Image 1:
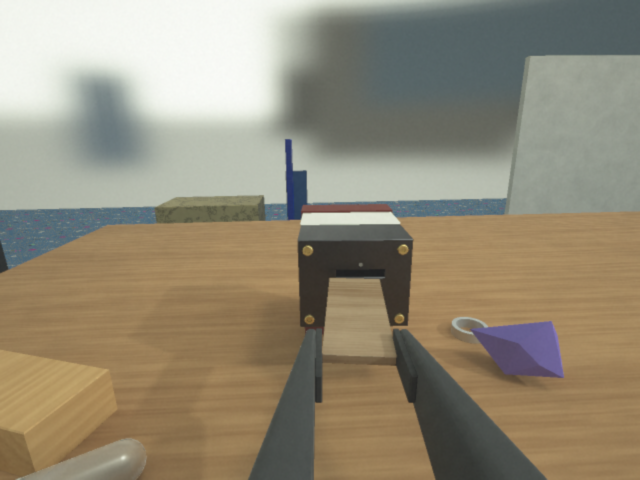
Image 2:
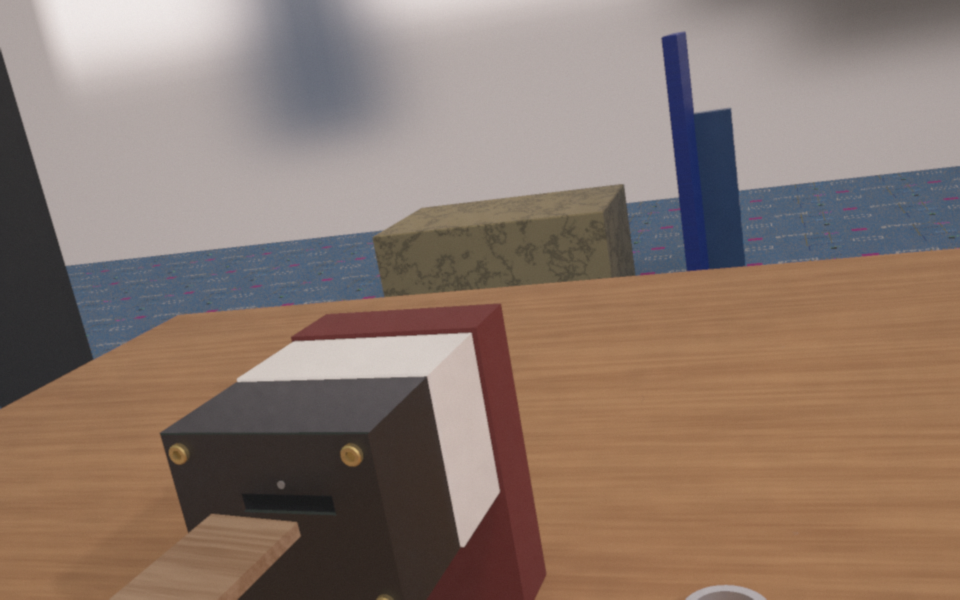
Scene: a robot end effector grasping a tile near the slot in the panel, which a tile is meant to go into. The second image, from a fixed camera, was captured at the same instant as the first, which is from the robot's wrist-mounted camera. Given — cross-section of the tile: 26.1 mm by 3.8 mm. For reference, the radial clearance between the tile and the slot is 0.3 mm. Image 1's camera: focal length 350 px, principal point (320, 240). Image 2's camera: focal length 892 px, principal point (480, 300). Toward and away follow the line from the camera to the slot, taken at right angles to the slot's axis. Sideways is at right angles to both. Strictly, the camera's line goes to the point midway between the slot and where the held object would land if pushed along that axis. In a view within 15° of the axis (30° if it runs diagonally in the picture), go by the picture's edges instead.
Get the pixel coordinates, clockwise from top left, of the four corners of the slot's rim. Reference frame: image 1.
(336, 270), (385, 269), (384, 277), (336, 277)
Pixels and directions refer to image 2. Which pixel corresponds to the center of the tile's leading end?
(255, 524)
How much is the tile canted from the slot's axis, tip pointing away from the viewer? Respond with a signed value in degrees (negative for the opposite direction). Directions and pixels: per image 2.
-3.9
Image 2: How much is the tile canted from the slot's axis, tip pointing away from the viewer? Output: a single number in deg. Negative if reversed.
-3.9
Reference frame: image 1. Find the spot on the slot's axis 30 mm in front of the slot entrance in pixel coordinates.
(367, 297)
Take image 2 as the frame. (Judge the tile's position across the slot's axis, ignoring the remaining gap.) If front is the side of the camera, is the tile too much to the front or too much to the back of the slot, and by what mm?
Too much to the back, 4 mm.
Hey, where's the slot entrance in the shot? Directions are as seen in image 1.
(360, 273)
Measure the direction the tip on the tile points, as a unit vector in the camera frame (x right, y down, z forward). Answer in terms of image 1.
[0.07, -0.31, 0.95]
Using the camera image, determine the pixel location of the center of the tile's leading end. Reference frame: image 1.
(354, 281)
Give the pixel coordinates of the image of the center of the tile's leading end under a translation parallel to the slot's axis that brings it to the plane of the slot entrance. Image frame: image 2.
(273, 507)
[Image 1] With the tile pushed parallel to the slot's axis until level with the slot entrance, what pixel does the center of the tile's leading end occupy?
(353, 275)
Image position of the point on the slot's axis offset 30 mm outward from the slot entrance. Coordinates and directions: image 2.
(214, 573)
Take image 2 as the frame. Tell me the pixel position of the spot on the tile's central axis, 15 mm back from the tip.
(216, 560)
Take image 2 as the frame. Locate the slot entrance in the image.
(286, 504)
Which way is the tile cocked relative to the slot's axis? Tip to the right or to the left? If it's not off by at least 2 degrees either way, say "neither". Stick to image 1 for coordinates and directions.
Right
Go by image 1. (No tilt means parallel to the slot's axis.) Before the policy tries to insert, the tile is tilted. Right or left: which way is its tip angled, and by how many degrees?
Right, 3.8 degrees
